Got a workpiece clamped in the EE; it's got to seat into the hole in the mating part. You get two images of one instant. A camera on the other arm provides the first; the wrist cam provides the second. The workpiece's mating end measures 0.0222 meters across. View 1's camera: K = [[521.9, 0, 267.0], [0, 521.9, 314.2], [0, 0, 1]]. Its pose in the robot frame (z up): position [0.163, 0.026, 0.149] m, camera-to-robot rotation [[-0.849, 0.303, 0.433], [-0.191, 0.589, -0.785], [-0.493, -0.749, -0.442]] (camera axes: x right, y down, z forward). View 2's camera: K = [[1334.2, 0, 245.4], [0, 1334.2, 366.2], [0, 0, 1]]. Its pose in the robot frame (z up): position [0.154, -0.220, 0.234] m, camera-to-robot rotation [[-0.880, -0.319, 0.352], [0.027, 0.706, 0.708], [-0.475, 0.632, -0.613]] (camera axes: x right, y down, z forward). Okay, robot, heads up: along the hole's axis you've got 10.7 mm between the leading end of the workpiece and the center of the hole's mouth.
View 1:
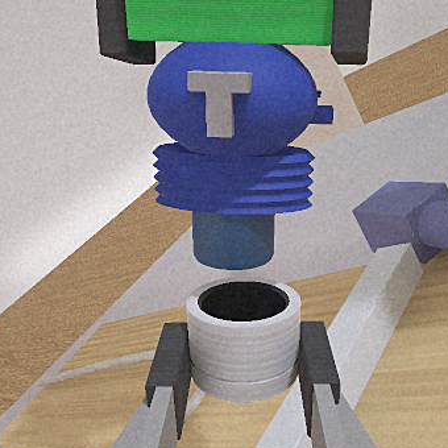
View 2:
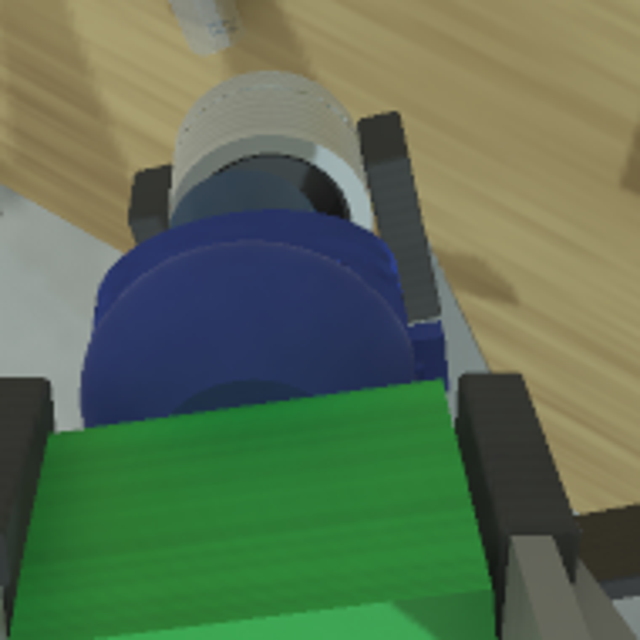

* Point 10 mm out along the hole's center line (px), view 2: (270, 261)

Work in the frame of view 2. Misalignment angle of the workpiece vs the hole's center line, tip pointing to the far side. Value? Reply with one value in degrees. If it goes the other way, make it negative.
1

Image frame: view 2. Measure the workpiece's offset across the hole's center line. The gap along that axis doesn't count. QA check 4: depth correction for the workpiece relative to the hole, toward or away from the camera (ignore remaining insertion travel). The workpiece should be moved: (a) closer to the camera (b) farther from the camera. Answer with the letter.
b
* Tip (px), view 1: (233, 255)
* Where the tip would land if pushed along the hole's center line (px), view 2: (244, 198)
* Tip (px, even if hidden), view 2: (243, 234)
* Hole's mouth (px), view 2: (269, 227)
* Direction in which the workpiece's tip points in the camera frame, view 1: [-0.03, 0.89, 0.45]
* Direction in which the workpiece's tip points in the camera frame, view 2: [-0.02, -0.57, 0.82]
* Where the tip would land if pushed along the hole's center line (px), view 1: (234, 290)

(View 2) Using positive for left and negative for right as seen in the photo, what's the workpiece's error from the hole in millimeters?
+4 mm

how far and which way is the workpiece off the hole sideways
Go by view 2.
4 mm left
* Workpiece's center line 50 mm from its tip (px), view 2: (251, 446)
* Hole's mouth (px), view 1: (243, 299)
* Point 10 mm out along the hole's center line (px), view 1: (243, 266)
